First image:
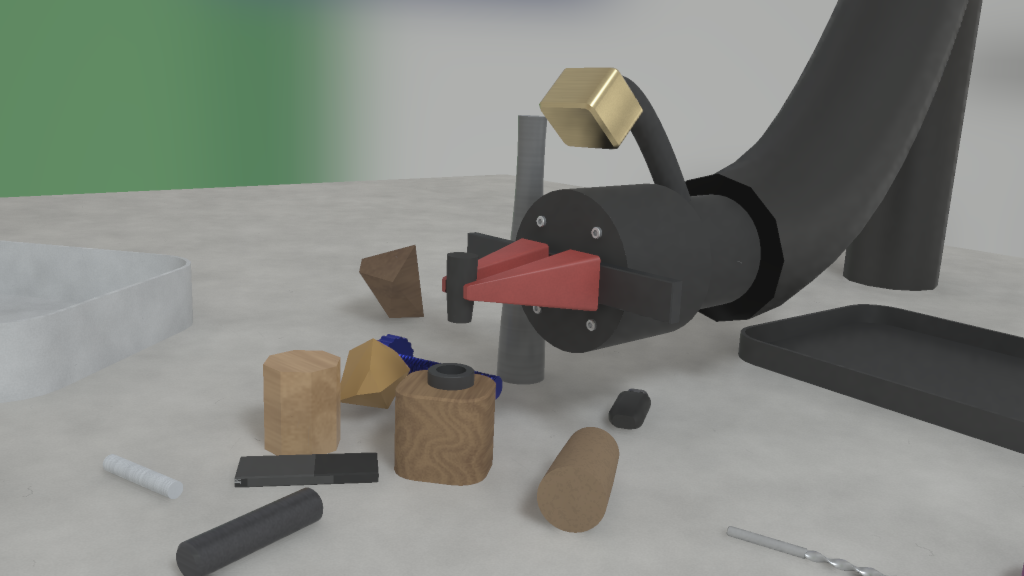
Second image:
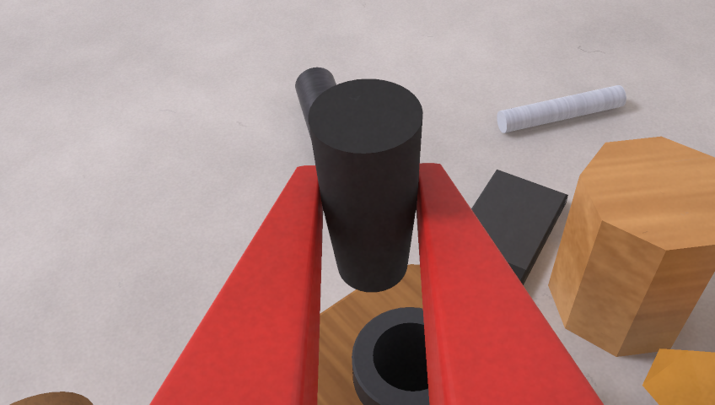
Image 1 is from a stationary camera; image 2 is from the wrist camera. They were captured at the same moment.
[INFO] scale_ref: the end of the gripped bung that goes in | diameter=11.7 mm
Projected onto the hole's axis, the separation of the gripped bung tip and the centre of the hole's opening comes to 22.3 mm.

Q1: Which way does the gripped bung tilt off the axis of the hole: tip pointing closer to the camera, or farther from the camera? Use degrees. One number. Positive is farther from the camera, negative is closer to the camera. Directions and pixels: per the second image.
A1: 1
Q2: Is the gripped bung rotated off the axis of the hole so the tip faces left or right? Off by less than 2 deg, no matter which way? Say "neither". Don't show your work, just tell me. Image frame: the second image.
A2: neither
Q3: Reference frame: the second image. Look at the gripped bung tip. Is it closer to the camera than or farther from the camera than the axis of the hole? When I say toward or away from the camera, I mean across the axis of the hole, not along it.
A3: Farther
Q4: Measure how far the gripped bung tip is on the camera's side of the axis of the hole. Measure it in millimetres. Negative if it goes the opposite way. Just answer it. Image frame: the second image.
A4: -0.8
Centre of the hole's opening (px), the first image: (451, 369)
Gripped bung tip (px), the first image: (459, 320)
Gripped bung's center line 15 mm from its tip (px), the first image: (461, 283)
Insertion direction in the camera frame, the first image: [-0.05, 0.97, 0.23]
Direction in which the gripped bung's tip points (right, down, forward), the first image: [-0.06, 0.97, 0.23]
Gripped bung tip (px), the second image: (372, 263)
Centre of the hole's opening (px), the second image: (411, 355)
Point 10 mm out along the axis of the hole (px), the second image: (413, 320)
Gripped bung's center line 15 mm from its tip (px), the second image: (368, 186)
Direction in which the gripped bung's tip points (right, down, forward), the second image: [0.05, 0.68, 0.73]
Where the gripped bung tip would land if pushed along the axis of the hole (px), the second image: (374, 350)
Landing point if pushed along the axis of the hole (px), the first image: (457, 374)
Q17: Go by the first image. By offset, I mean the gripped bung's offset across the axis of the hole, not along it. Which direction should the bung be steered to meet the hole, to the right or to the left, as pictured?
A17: It should be steered to the left.
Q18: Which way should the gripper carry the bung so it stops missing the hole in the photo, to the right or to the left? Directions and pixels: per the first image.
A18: It should carry it to the left.
